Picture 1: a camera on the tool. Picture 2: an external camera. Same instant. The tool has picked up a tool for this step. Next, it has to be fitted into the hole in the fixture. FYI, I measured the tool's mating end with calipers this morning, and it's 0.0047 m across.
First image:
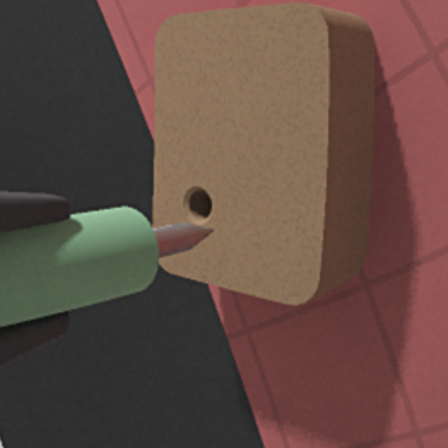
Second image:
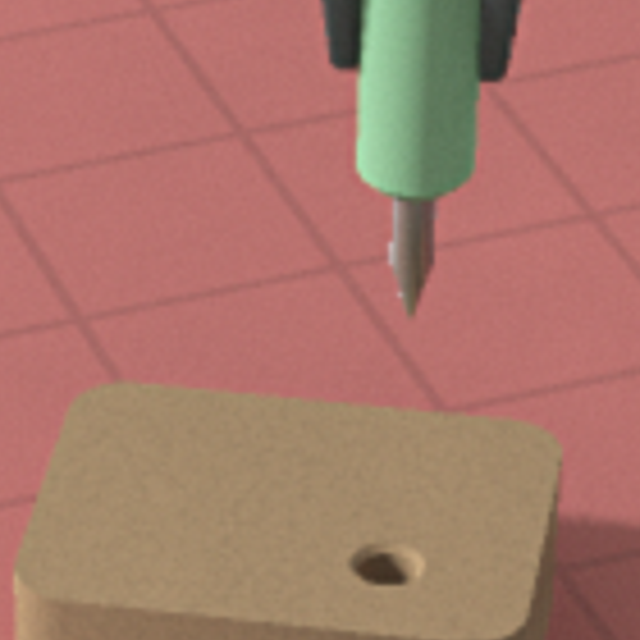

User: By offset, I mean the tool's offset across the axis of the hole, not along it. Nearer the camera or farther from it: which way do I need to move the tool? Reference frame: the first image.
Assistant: Farther from it.
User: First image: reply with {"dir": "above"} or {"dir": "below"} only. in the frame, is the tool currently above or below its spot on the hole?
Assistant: {"dir": "below"}
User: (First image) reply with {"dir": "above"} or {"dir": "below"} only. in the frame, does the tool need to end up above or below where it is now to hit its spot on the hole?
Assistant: {"dir": "above"}
